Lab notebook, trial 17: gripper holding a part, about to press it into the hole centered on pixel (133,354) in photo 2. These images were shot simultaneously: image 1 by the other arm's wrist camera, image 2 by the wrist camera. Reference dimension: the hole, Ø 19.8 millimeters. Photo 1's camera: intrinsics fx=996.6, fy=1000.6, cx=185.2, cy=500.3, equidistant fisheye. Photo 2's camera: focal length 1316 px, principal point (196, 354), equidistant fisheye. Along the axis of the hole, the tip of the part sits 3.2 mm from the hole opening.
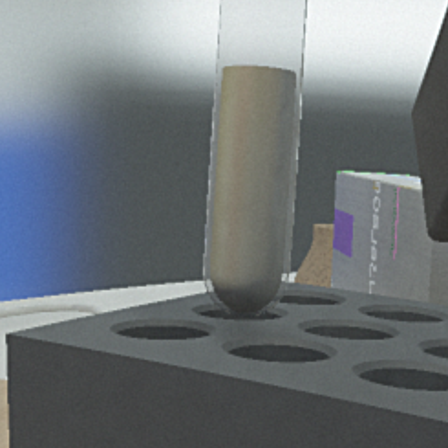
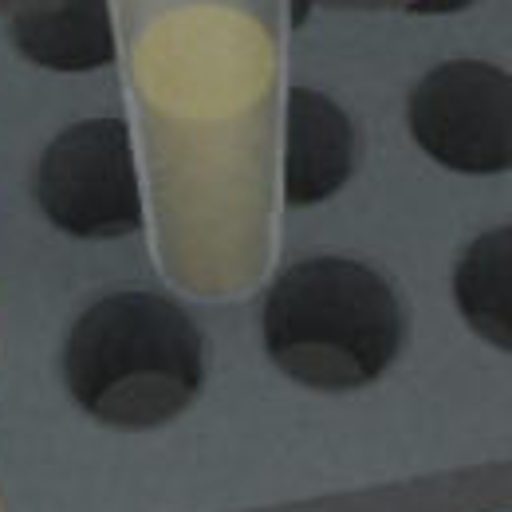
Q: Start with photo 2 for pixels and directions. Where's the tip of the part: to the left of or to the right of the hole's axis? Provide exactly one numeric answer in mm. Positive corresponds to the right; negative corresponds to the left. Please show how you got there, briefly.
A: Tip at (216, 268), hole at (133, 354)
Gap along the axis ≈ 3.2 mm
Pushed straight in, it lands at (216, 276)
Its miss has a component of 90.8 px to the right
Scale that way ≈ 7.16 px/mm
Offset = 90.8 / 7.16 = 12.7 mm
Answer: 12.7
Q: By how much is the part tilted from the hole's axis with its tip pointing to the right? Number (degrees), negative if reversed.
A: 1
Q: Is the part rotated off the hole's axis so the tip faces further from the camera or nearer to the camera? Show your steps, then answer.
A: Tip at (216, 268)
50 mm back along its center line: (203, 63)
If it were straight, that would be at (215, 94)
The difference has a component of 32.3 px further from the camera
At about 8.3 px/mm, that's 32.3 / 8.3 = 3.9 mm
Its upper end leans asin(3.9 / 50) = 4° that way, so its tip points nearer to the camera
Answer: nearer
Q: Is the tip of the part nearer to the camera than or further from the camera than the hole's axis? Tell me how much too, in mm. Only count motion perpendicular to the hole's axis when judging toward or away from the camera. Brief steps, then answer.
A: Photo 2: tip at (216, 268), hole at (133, 354)
Photo 1: tip at (243, 316), hole at (163, 328)
Let g be the gap along the axis, d the offset away from photo 2's camera, and s the offset to the right in photo 2
s ≈ 12.7 mm
In photo 2 it looks 9.4 mm out along the axis: 0.31 g + 0.95 d - 0.11 s = 9.4
In photo 1 it looks 2.9 mm out along the axis: 0.98 g + 0.14 d - 0.13 s = 2.9
Solving: g = 3.2 mm, d = 10.3 mm
Answer: 10.3 mm further
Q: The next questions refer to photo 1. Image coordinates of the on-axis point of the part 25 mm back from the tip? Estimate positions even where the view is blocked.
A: (251, 194)
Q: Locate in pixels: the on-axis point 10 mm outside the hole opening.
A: (164, 281)
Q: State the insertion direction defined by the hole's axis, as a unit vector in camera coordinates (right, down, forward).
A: [-0.02, 0.93, 0.36]
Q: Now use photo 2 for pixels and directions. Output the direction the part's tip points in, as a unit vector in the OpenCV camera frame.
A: [0.04, 0.37, 0.93]
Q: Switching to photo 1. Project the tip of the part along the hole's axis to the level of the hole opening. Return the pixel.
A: (242, 331)
